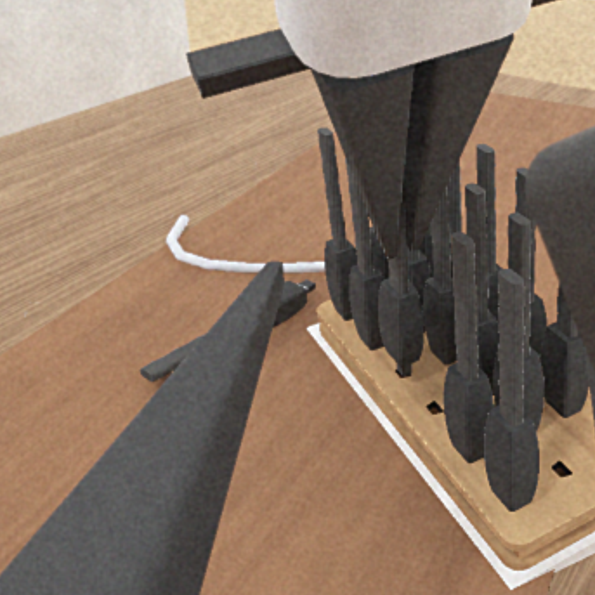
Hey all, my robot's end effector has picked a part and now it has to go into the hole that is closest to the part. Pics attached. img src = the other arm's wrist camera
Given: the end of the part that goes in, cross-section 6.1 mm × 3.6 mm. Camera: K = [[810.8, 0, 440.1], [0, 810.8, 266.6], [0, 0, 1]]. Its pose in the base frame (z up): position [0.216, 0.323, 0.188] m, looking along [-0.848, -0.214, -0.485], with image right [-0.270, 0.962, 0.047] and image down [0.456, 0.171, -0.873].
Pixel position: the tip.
[403, 371]
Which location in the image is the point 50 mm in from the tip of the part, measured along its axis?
[397, 262]
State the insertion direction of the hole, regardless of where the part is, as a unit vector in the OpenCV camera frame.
[0.05, 0.85, 0.53]
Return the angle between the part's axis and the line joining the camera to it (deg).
43.5°
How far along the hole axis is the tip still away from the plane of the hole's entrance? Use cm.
0.15 cm
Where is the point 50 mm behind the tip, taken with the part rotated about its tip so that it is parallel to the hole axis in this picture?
[392, 251]
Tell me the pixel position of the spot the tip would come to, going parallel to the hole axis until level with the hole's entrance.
[404, 374]
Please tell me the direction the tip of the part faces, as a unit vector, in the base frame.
[-0.19, 0.01, -0.98]
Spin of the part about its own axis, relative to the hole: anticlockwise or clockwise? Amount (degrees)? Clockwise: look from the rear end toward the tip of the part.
Can't tell exactly from this view: somewhere between 22.0° clockwise and 15.0° anticlockwise. A closer look or another angle would help.
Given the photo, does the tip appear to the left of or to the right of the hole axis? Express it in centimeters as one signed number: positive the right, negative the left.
0.05
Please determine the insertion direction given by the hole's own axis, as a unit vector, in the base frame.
[-0.08, 0.08, -0.99]
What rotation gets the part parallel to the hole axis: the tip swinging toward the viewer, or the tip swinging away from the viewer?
toward
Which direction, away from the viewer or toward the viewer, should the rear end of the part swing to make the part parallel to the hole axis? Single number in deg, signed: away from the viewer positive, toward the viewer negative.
7.3
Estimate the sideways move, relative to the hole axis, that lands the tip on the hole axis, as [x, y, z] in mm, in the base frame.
[-0.9, -0.9, 0.0]
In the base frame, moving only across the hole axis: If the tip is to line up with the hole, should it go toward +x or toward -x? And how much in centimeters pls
-x, 0.09 cm
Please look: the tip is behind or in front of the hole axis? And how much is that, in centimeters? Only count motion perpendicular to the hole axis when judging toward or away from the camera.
in front, 0.11 cm
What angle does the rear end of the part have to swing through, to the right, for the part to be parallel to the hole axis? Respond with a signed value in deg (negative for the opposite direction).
-1.4
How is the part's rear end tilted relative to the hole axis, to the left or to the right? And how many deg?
right, 1.4°
